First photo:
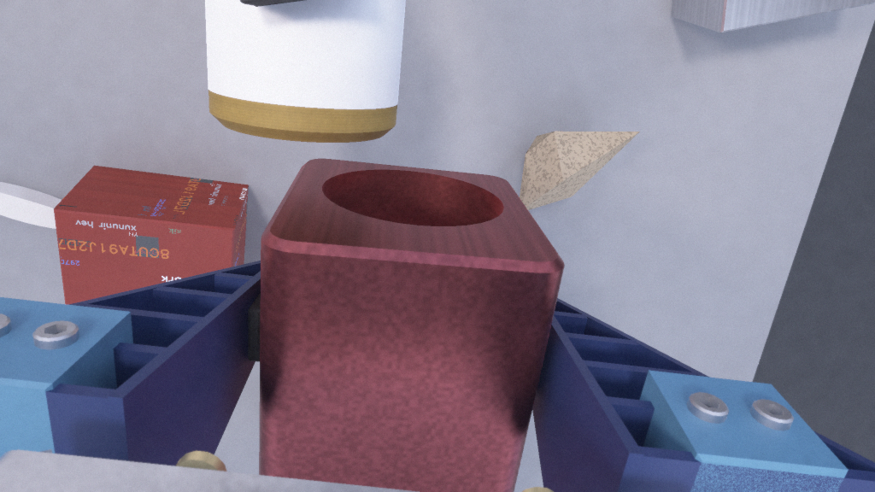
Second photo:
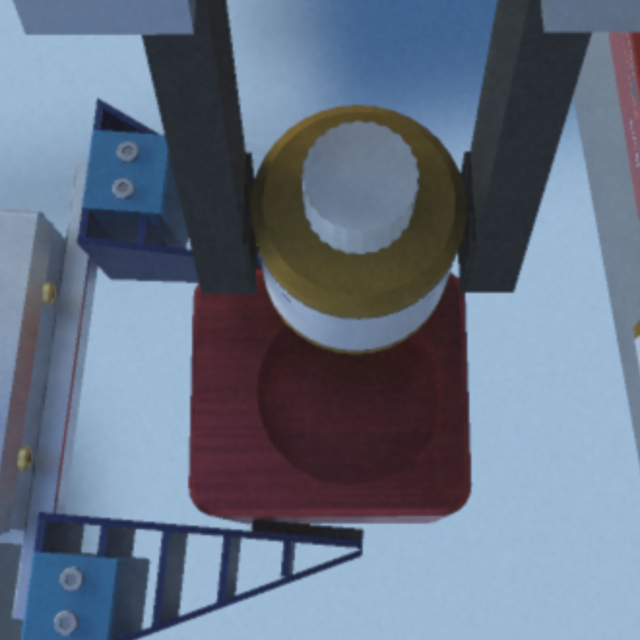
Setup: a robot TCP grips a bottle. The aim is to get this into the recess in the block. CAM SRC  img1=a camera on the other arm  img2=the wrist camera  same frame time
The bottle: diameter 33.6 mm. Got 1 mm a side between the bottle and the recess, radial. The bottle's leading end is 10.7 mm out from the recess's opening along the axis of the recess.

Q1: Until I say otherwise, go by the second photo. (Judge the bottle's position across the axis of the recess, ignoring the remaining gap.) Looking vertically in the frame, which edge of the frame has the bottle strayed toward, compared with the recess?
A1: The top edge

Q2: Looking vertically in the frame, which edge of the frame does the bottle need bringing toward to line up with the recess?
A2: The bottom edge

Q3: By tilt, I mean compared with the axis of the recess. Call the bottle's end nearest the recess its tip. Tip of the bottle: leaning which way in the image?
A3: Left

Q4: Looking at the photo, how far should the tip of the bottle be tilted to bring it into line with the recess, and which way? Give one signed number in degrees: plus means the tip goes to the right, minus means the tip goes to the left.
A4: 1.5°

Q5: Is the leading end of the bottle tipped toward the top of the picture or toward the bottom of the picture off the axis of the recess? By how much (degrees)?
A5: down, 1.0 degrees
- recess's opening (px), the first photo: [414, 194]
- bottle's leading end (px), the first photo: [305, 126]
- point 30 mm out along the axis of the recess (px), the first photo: [432, 32]
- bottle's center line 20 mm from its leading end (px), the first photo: [308, 12]
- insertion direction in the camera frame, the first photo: [-0.12, 0.92, 0.37]
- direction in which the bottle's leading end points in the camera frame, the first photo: [-0.10, 0.93, 0.34]
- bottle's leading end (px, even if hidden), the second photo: [354, 267]
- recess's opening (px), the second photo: [349, 390]
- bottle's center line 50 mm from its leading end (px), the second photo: [360, 178]
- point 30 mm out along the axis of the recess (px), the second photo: [347, 365]
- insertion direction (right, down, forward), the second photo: [0.03, 0.23, 0.97]
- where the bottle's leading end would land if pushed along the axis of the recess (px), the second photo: [355, 280]
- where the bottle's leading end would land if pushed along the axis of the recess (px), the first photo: [303, 181]

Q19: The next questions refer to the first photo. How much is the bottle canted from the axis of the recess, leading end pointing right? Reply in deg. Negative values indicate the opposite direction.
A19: 0.9
